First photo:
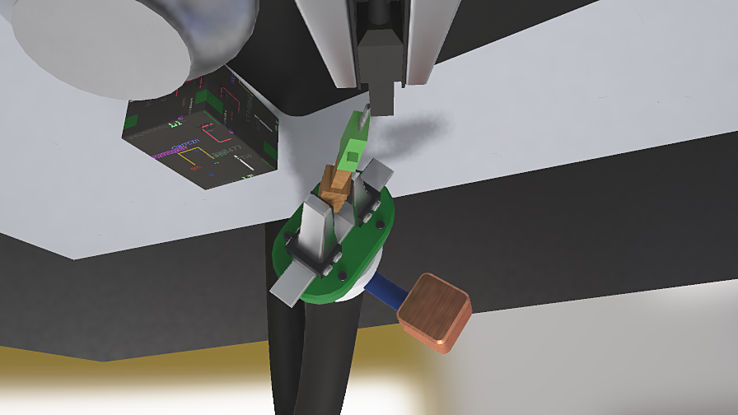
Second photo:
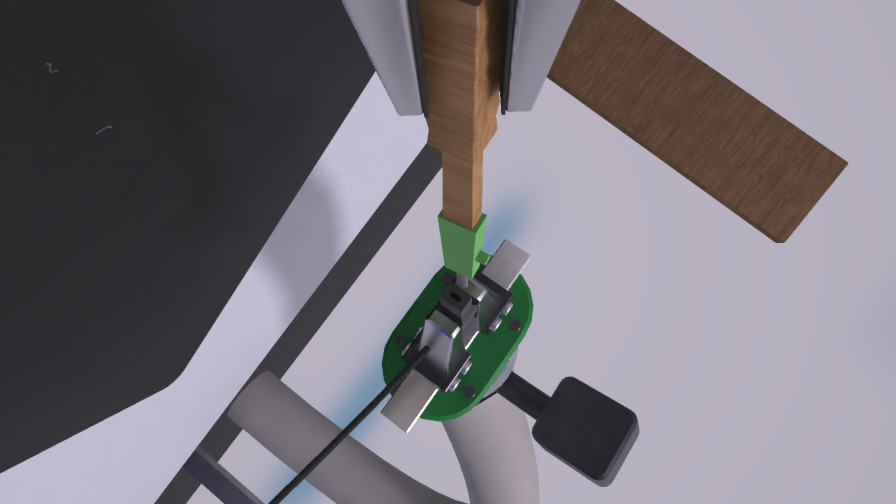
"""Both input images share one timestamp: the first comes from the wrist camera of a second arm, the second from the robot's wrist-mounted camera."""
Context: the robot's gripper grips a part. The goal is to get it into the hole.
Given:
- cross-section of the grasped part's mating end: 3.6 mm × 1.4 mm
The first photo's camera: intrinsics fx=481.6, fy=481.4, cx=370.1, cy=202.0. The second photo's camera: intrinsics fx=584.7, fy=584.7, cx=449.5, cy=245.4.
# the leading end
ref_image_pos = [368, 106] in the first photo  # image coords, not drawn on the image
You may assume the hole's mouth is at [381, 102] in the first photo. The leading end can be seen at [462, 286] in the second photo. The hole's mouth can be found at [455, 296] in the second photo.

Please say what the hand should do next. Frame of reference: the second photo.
Swing the part's back end 15° toward the bottom of the picture, pivoting on its leading end. Roll it 7° clockwise, as seen from its back end. Shift the part 2 mm left and 3 mm toward the bottom of the picture. Then slide it straight in.
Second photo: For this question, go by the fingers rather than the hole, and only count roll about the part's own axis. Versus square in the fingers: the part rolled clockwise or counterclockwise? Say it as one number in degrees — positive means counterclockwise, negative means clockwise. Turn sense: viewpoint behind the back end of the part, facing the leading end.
-30
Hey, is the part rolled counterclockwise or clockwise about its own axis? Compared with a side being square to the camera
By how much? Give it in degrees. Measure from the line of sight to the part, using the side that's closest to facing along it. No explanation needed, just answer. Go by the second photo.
Clockwise, 28°
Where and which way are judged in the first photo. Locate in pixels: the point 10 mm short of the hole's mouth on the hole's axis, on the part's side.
[382, 124]
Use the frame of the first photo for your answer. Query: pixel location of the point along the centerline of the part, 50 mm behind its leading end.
[342, 168]
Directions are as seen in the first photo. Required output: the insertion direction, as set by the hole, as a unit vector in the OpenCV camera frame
[-0.04, -0.37, -0.93]
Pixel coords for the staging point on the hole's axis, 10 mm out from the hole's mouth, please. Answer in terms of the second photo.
[455, 290]
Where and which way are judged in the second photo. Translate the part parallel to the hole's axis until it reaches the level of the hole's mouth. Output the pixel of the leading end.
[462, 288]
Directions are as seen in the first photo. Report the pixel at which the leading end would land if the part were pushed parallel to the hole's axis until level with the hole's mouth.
[368, 102]
